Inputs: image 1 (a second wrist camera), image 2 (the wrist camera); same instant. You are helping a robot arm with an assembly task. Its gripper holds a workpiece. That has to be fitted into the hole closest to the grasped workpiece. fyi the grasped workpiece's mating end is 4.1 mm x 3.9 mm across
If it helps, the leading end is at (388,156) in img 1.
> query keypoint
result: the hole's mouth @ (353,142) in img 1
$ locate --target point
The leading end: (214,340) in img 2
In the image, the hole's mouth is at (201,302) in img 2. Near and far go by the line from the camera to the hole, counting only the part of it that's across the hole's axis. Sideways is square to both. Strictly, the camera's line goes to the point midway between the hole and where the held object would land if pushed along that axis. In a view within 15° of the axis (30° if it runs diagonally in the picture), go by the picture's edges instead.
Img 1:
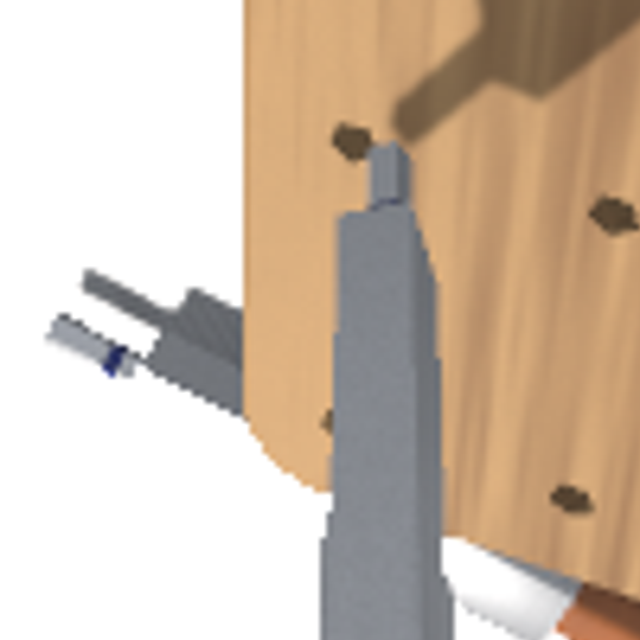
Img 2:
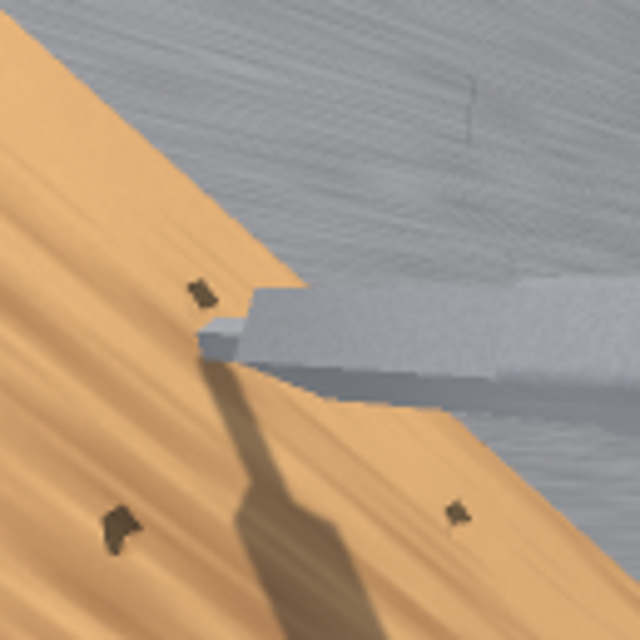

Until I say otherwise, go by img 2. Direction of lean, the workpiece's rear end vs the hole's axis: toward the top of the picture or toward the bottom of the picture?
Down

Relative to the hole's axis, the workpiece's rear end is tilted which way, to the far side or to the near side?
Near side

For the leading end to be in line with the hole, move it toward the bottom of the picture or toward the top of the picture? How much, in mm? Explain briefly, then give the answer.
Leading end at (214,340), hole at (201,302)
Gap along the axis ≈ 1.9 mm
Pushed straight in, it lands at (199,345)
Its miss has a component of 39.4 px toward the bottom of the picture
Scale that way ≈ 11.03 px/mm
Offset = 39.4 / 11.03 = 3.6 mm
Answer: Up, 3.6 mm

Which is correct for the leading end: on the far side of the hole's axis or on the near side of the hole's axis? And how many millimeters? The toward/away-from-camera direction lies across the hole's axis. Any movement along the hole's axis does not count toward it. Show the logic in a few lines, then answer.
Img 2: leading end at (214,340), hole at (201,302)
Img 1: leading end at (388,156), hole at (353,142)
Let g be the gap along the axis, d the offset away from img 2's camera, and s the offset downward in img 2
s ≈ 3.6 mm
In img 2 it looks -0.2 mm out along the axis: 0.74 g + 0.67 d - 0.01 s = -0.2
In img 1 it looks 3.3 mm across the axis (right is positive): -0.95 d + 0.31 s = 3.3
Solving: g = 1.9 mm, d = -2.3 mm
Answer: Near side, 2.3 mm

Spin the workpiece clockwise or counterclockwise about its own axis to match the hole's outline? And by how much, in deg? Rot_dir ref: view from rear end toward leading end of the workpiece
Unclear from this view: probably between 31° clockwise and 4° counterclockwise. I'd look again from closer, or from another side.
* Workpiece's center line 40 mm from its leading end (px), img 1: (389,527)
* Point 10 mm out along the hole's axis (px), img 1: (311,213)
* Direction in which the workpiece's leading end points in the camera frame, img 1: [0.00, -0.59, 0.81]
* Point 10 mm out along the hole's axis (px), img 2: (280,271)
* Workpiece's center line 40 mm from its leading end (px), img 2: (545,356)
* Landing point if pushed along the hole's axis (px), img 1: (395,143)

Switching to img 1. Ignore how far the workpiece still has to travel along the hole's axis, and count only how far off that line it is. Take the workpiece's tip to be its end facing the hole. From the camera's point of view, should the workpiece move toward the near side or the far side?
Toward the far side.

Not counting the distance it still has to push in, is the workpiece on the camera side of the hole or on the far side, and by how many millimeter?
On the camera side, 2.6 mm.
